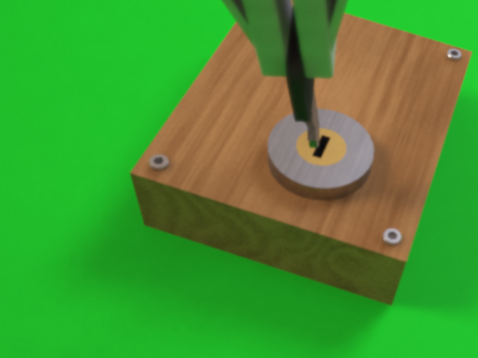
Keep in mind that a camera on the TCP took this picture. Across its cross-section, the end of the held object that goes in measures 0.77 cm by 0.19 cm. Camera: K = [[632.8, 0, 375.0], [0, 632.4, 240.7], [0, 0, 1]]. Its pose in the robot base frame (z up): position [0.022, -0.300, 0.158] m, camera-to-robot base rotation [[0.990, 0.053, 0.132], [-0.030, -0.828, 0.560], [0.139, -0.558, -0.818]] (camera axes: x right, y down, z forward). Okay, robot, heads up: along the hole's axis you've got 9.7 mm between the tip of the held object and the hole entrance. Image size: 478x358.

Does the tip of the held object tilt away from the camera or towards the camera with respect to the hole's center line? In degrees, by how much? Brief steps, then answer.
If it were straight, the held object would be seen about 43° from end-on
It's seen about 32° from end-on
Its back end leans 43 - 32 = 11° towards the camera, so its tip points away from the camera
=> 11° away
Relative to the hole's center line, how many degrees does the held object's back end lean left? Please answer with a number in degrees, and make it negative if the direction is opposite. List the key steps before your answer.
Tip at [315, 142]
30 mm back along its center line: [302, 66]
If it were straight, that would be at [323, 46]
The difference has a component of 18.8 px left
At about 4.74 px/mm, that's 18.8 / 4.74 = 4.0 mm
Its back end leans asin(4.0 / 30) = 8° that way, so its tip points right
=> 8
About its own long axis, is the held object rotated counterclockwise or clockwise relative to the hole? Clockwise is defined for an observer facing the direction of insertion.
Counterclockwise
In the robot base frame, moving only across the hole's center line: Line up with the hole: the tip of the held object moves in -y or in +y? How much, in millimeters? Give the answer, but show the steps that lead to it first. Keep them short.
Move right ≈ 1.7 mm, along [1.00, -0.05, 0.00]
Move away from the camera ≈ 7.6 mm, along [0.05, 1.00, 0.00]
y: 1.7 × -0.05 + 7.6 × 1.0 = 7.5 mm
=> 7.5 mm +y
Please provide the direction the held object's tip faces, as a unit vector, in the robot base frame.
[0.14, 0.20, -0.97]
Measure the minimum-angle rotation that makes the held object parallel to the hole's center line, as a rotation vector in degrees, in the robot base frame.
[-11, 8, 0]
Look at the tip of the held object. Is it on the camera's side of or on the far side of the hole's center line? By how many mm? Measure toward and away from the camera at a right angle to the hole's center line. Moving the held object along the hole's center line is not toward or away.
7.6 mm to the camera's side
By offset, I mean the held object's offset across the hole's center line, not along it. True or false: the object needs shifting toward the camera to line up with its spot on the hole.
False
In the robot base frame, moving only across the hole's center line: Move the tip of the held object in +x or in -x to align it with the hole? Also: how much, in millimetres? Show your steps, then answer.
Move right ≈ 1.7 mm, along [1.00, -0.05, 0.00]
Move away from the camera ≈ 7.6 mm, along [0.05, 1.00, 0.00]
x: 1.7 × 1.0 + 7.6 × 0.05 = 2.1 mm
=> 2.1 mm +x
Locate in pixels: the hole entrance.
[321, 146]
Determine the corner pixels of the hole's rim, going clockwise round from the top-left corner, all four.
[322, 134], [330, 137], [320, 158], [312, 155]
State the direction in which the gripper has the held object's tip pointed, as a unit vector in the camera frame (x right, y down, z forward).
[0.00, 0.38, 0.92]
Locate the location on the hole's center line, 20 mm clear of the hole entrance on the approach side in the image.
[327, 91]
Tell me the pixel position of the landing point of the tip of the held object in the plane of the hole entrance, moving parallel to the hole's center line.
[313, 166]
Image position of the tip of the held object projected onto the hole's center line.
[324, 121]
